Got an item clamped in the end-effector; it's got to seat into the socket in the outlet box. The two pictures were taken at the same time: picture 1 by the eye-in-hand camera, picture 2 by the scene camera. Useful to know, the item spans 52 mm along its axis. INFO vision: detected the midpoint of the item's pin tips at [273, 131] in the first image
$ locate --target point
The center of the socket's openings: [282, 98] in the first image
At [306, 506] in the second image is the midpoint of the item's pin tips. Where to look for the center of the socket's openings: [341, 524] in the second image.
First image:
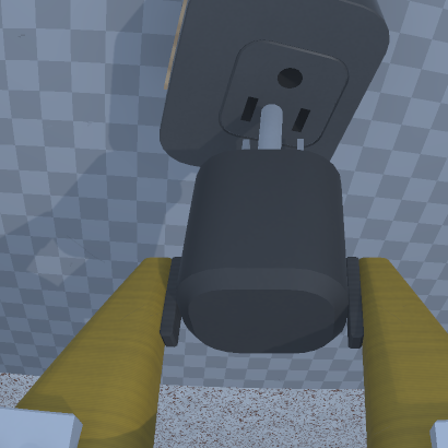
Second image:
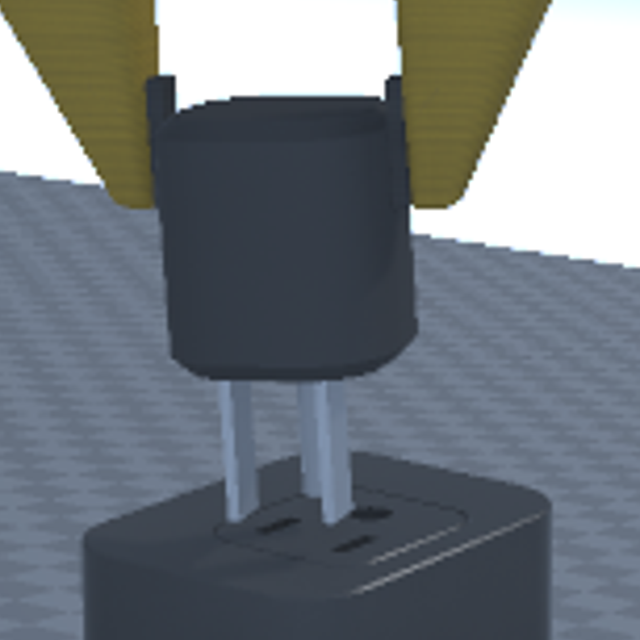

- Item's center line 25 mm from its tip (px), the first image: [268, 210]
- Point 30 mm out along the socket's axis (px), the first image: [288, 192]
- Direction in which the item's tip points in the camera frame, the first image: [0.00, -0.78, 0.62]
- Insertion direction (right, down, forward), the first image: [-0.07, -0.80, 0.60]
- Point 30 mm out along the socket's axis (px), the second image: [339, 300]
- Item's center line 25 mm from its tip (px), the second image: [293, 315]
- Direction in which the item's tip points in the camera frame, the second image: [0.04, 0.98, 0.20]
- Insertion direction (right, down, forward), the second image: [-0.02, 0.97, 0.24]
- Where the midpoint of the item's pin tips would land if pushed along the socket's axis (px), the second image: [306, 537]
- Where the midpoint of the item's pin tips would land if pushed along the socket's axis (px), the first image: [272, 120]
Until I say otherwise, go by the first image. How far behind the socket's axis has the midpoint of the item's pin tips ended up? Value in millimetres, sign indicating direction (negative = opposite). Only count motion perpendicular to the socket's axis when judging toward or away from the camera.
6.4
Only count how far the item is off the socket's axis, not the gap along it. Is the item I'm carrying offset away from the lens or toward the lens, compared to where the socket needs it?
It's offset away from the lens.
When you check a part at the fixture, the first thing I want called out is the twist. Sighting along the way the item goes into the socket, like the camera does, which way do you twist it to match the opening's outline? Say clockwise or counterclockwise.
clockwise
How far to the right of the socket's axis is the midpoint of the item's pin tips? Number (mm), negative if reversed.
-2.5
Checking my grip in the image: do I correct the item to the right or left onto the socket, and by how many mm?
Right, 2.5 mm
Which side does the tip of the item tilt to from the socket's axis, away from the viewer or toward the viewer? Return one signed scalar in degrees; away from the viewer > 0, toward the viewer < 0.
1
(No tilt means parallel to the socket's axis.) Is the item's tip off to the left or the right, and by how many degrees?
The right, 4°
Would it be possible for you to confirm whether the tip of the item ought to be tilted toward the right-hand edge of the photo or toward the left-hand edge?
It ought to be tilted toward the left-hand edge.
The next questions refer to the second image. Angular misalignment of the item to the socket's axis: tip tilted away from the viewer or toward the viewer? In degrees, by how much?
3° toward
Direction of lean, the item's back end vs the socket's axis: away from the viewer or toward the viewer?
Away
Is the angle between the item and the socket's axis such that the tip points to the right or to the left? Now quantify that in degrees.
3° right
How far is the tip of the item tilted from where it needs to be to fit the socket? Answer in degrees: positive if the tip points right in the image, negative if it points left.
+3°
